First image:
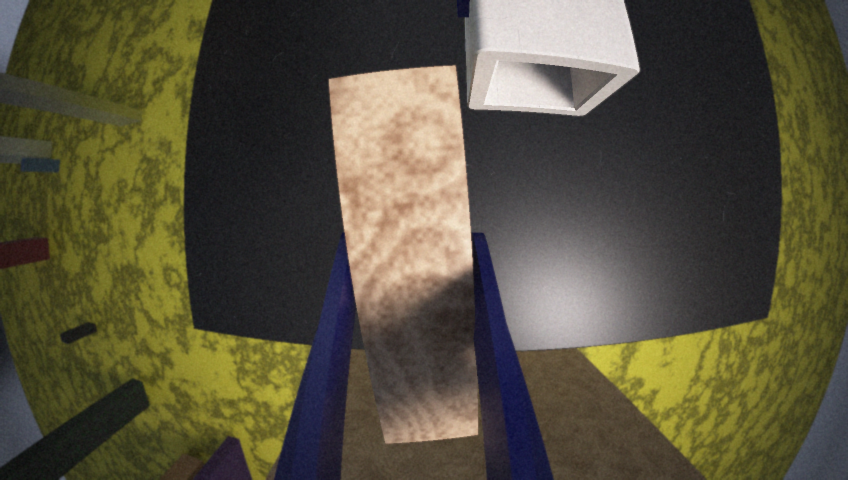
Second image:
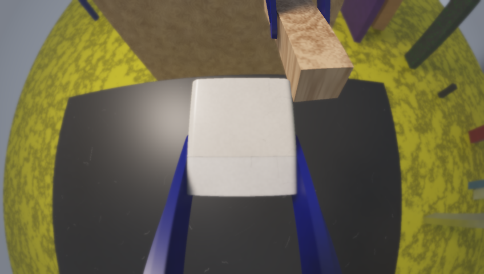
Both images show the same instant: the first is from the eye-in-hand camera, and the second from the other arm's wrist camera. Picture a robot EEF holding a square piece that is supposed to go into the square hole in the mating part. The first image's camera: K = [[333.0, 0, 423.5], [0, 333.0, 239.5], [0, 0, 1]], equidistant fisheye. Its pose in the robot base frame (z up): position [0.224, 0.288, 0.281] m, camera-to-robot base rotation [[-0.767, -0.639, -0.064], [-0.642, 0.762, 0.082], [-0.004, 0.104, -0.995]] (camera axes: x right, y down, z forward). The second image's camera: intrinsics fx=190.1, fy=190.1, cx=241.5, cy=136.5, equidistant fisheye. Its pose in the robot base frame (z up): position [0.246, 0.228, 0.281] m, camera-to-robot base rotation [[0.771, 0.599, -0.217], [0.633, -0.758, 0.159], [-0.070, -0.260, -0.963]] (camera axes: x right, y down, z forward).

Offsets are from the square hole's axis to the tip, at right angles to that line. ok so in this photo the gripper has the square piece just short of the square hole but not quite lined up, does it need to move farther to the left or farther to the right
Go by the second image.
farther to the left
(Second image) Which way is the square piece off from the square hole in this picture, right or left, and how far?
Right, 32 mm
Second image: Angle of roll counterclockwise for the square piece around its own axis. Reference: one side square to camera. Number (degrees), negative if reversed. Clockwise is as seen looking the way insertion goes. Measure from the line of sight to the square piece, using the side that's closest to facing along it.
26
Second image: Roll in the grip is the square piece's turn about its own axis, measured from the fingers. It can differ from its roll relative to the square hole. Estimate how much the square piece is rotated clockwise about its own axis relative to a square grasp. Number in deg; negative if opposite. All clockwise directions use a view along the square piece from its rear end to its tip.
0
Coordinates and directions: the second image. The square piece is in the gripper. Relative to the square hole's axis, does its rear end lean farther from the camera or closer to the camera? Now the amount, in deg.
Farther, 8°
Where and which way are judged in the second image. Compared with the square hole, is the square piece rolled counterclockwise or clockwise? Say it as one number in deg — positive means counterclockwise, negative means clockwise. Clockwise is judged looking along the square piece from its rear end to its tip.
-6
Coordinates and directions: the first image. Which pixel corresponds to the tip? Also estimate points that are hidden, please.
(394, 85)
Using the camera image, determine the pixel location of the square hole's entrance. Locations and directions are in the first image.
(544, 89)
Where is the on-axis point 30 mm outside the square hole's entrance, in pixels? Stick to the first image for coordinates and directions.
(548, 226)
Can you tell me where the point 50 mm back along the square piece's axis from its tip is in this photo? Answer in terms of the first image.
(419, 327)
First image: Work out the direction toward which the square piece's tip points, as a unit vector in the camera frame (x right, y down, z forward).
[-0.09, -0.97, -0.22]
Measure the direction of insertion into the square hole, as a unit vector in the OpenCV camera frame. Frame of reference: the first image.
[0.01, -1.00, -0.06]
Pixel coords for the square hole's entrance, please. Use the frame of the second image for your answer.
(241, 98)
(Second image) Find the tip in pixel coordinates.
(322, 85)
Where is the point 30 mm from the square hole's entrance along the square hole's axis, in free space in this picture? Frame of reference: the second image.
(241, 40)
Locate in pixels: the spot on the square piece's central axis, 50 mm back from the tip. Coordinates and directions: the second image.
(290, 15)
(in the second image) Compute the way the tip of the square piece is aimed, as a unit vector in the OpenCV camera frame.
[0.09, 0.92, -0.37]
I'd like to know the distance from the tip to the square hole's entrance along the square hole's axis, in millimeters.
3 mm
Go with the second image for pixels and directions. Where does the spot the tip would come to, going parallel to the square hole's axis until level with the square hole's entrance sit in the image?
(323, 92)
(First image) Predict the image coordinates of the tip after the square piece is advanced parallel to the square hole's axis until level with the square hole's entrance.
(395, 72)
